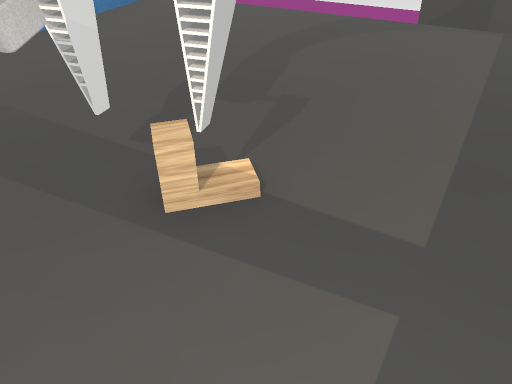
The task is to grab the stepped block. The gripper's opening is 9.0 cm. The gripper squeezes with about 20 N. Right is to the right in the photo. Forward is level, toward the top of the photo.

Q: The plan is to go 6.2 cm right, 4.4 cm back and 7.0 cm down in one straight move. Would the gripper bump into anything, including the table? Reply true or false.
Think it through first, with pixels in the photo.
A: Path of the gripper's tip: (150, 118) to (230, 219)
Height above the table: 6.8 cm to -0.2 cm
After 6.1 cm, a finger hits the stepped block at (150, 124).
Answer: true
